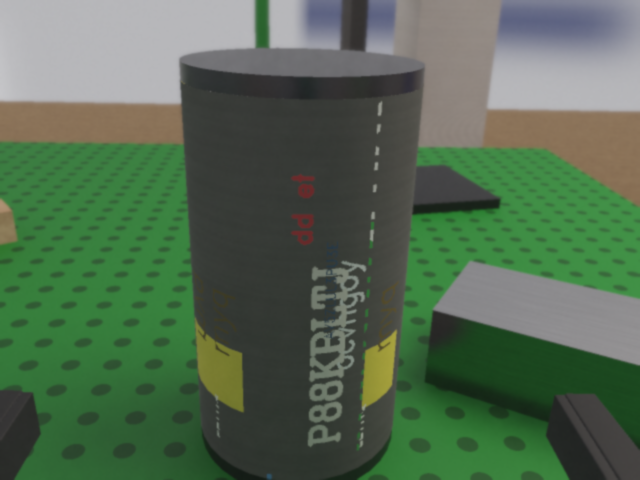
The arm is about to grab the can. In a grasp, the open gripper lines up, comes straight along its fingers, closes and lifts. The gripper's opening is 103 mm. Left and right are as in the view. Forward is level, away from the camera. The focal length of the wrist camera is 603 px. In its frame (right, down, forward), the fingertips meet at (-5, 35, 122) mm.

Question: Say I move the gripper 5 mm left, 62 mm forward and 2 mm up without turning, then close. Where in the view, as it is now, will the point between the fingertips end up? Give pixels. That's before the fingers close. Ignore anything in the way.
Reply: (289, 270)

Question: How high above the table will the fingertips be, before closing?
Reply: 63 mm

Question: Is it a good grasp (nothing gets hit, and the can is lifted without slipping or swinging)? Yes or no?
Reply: Yes
